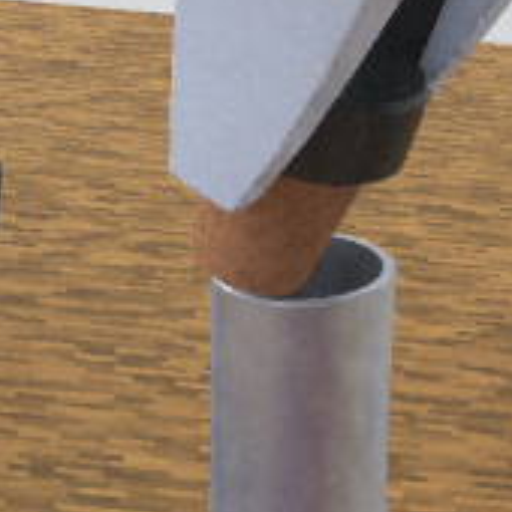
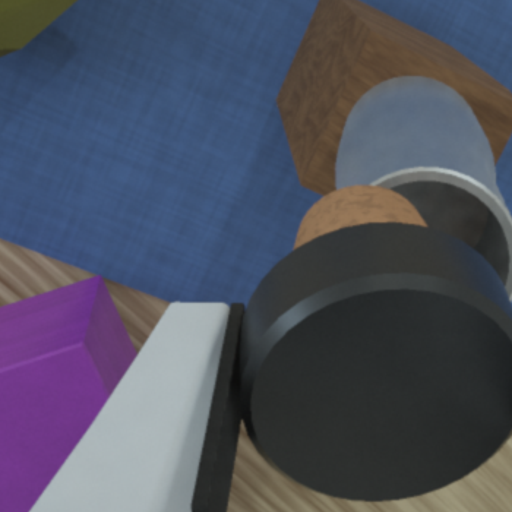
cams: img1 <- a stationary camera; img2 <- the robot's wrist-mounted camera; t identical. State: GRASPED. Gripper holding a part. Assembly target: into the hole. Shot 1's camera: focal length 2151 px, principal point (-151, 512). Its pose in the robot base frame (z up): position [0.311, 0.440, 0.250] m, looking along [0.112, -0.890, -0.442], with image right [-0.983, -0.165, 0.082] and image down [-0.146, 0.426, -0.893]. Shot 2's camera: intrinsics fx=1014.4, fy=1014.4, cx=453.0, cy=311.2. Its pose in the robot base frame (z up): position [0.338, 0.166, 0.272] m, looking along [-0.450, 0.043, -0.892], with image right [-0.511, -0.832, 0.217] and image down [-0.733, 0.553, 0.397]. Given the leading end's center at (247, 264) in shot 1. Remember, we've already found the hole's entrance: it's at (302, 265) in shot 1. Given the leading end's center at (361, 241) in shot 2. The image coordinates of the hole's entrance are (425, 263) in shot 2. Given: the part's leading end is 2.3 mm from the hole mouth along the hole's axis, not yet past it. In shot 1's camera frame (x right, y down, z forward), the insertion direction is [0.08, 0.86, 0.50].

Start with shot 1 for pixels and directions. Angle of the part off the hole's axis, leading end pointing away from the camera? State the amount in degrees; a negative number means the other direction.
3
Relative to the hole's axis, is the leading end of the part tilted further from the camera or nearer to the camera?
Further
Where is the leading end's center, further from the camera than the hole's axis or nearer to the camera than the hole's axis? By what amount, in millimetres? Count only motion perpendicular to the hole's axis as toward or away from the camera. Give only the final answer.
Nearer, 4.6 mm
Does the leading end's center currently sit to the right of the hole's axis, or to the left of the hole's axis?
Left
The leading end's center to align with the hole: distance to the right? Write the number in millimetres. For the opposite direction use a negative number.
6.9
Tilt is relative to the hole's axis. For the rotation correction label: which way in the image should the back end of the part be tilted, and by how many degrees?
Left, 17°
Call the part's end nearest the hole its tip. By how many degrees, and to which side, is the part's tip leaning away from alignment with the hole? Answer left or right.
17 degrees, left
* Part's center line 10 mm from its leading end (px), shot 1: (271, 194)
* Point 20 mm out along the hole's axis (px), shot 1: (306, 117)
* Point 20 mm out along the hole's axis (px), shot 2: (432, 319)
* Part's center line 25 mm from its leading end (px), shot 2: (385, 375)
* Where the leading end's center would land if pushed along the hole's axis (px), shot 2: (362, 236)
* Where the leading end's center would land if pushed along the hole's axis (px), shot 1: (247, 280)
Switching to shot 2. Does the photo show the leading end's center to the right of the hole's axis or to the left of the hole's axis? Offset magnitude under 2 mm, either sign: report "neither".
Left
